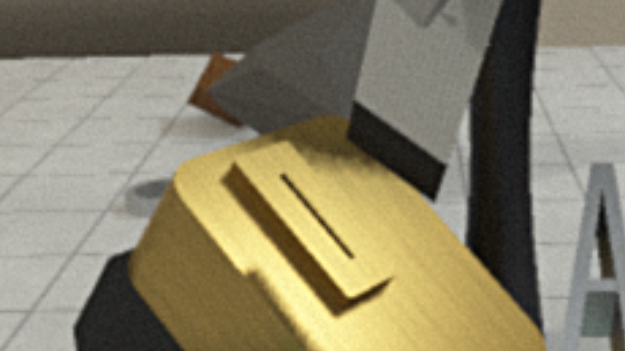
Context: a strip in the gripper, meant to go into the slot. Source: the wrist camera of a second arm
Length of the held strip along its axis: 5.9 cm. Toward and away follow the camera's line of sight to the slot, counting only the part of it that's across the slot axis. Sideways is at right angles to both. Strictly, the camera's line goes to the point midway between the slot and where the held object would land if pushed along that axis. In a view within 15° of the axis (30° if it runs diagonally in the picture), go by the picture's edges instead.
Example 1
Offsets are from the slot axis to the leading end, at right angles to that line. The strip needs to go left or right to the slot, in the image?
Left

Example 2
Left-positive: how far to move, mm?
6 mm
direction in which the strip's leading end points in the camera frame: [-0.22, 0.64, 0.74]
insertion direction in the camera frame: [-0.49, 0.60, 0.63]

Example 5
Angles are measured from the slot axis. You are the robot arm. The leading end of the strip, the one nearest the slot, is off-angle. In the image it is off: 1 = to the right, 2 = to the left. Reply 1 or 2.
1
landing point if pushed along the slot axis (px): (339, 240)

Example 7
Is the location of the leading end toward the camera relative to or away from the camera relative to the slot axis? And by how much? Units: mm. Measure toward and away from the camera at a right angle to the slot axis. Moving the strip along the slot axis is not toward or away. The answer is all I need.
toward, 2 mm

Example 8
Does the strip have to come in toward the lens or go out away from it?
out
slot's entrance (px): (317, 215)
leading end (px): (389, 170)
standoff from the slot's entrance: 21 mm
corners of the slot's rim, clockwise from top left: (280, 175), (284, 174), (354, 256), (350, 258)
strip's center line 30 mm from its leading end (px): (424, 44)

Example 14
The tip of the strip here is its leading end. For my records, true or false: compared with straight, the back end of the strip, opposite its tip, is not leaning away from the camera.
True
